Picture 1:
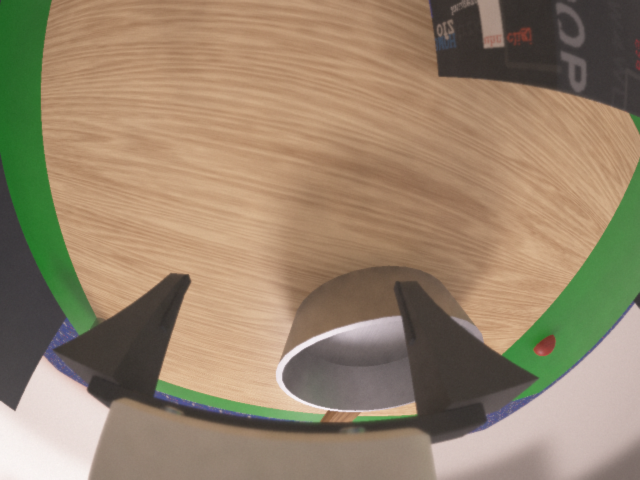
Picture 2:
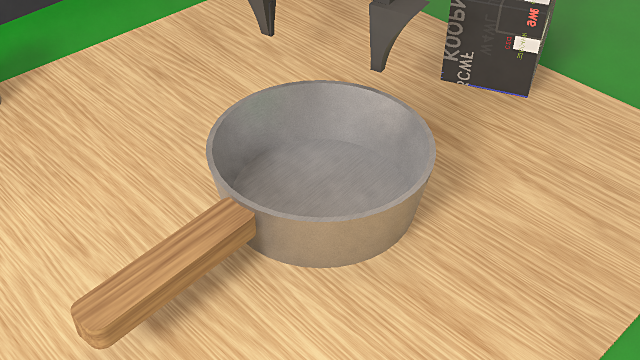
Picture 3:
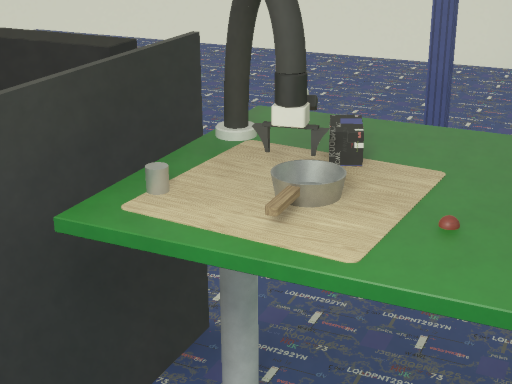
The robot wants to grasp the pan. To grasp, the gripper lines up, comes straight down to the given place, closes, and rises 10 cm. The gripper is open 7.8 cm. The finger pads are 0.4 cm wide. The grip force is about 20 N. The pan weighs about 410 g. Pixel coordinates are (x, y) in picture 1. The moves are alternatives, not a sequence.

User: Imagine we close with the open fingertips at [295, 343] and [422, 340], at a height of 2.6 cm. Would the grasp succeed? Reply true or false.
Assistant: false

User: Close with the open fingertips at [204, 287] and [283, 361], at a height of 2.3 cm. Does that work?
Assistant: No.
